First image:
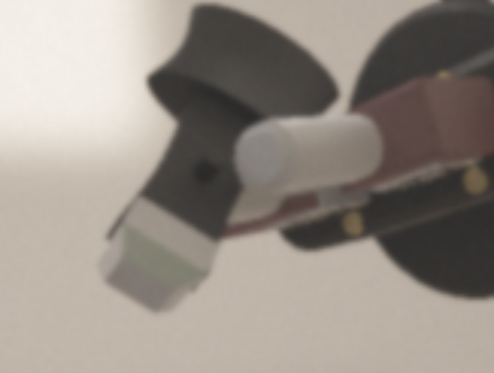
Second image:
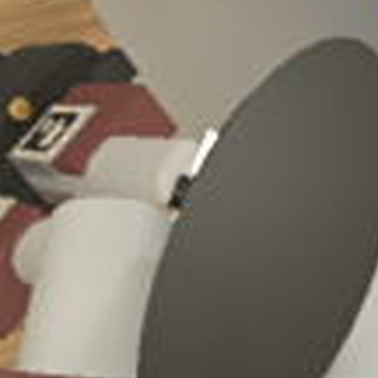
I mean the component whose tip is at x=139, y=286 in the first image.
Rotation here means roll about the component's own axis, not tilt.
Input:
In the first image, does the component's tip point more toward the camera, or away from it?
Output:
toward
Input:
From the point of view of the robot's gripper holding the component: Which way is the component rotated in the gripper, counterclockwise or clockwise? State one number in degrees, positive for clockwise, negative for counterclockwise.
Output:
19
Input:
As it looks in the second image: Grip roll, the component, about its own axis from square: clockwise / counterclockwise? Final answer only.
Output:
clockwise
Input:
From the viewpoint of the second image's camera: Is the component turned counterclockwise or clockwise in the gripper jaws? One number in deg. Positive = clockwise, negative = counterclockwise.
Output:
19
